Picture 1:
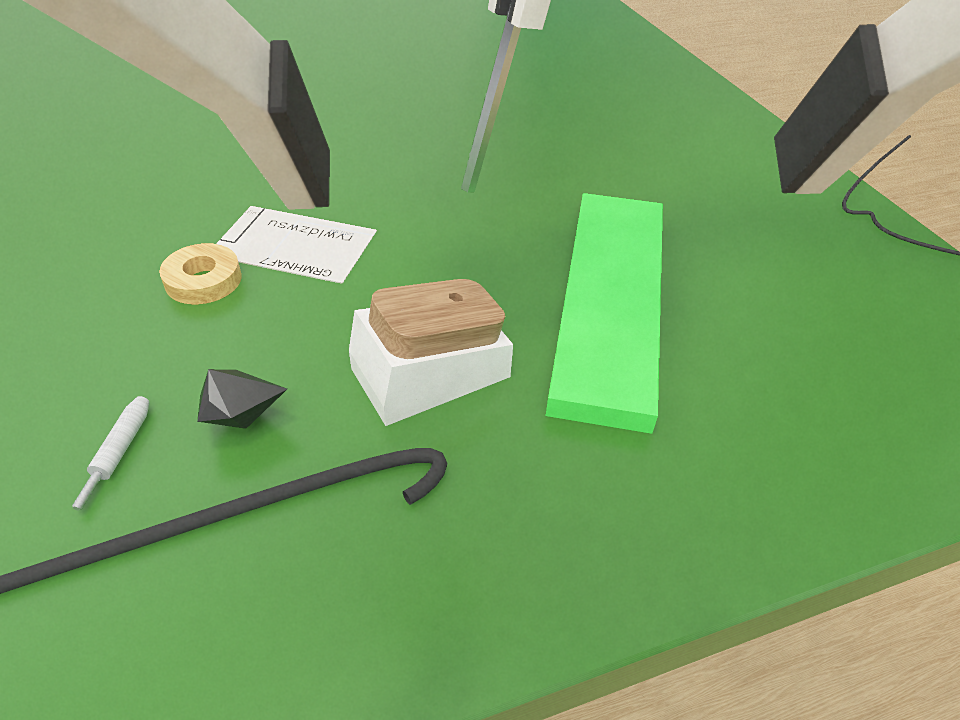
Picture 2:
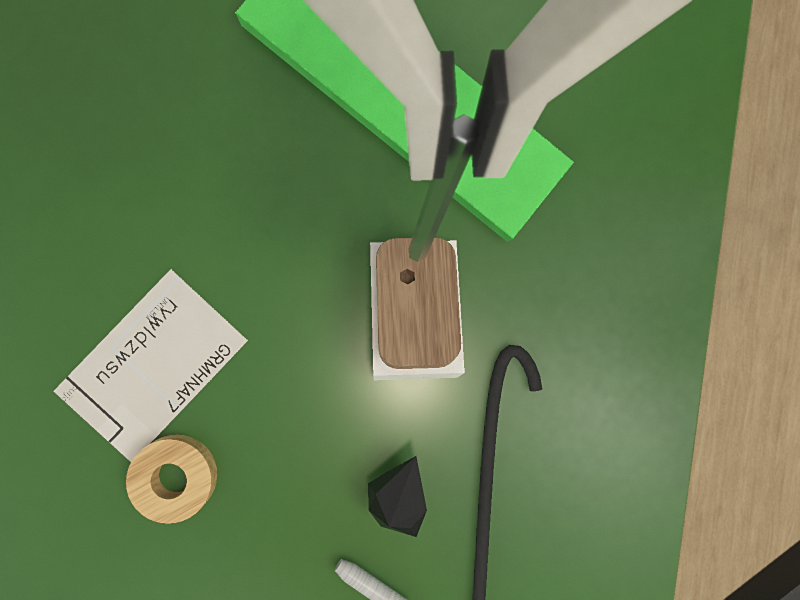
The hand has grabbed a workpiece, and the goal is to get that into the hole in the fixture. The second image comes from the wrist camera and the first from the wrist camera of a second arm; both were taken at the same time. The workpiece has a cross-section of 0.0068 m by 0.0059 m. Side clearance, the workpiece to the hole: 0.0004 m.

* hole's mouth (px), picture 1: (455, 297)
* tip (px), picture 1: (467, 189)
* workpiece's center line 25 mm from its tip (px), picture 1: (482, 134)
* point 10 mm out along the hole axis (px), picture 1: (460, 279)
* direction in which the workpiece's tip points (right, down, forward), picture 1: [-0.25, 0.72, 0.64]
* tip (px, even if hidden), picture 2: (417, 253)
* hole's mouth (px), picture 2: (407, 276)
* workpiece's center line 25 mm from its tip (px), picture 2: (426, 227)
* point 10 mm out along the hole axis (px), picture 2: (408, 270)
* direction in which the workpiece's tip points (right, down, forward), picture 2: [-0.09, 0.23, 0.97]
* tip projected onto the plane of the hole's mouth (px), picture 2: (408, 293)
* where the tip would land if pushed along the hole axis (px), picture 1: (441, 299)
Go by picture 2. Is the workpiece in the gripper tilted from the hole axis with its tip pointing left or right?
left
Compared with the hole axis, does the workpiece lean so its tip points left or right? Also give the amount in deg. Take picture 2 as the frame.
3° left
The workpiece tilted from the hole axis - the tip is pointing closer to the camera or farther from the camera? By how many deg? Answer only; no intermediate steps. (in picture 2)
1° closer
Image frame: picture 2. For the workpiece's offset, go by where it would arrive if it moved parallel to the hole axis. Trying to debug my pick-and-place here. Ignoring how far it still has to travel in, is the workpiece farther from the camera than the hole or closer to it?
Closer
